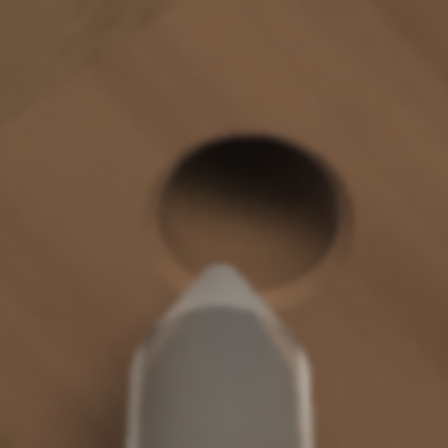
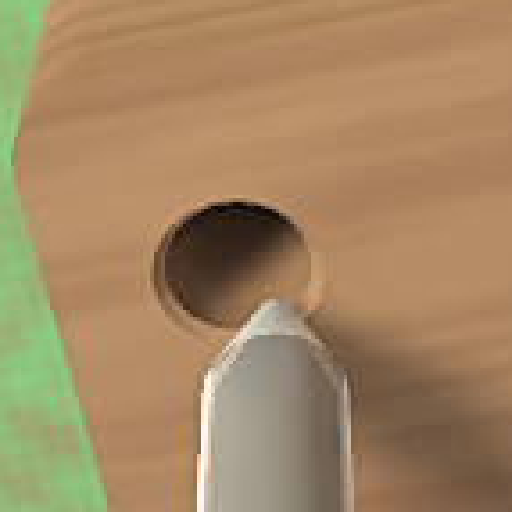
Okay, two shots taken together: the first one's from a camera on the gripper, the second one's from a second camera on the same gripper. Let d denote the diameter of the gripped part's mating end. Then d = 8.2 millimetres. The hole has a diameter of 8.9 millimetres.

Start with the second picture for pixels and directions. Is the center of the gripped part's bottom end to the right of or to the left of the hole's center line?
Right
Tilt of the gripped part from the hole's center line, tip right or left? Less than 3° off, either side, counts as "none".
none
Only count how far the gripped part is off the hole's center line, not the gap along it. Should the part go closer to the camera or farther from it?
Closer
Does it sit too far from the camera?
Yes.
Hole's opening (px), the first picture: [248, 223]
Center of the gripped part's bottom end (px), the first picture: [219, 282]
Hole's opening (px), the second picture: [238, 274]
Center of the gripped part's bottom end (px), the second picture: [276, 314]
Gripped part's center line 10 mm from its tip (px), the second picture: [275, 427]
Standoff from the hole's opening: 0 mm
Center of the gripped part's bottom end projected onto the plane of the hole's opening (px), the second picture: [276, 312]
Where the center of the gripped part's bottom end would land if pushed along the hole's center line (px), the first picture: [219, 280]
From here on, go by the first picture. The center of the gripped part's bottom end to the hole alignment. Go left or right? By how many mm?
Right, 1 mm
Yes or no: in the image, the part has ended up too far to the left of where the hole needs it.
Yes
